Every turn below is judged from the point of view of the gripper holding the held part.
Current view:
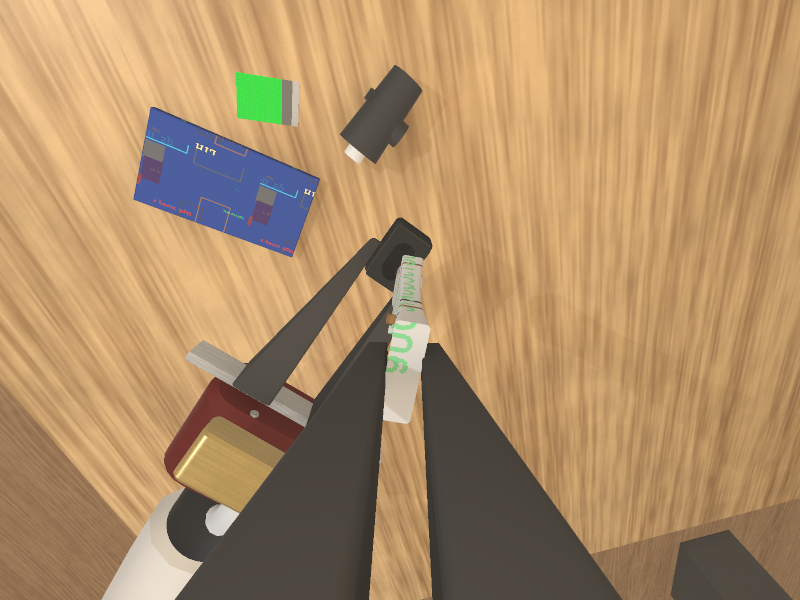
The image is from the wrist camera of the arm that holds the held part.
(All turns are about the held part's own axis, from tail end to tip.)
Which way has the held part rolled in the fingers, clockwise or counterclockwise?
clockwise
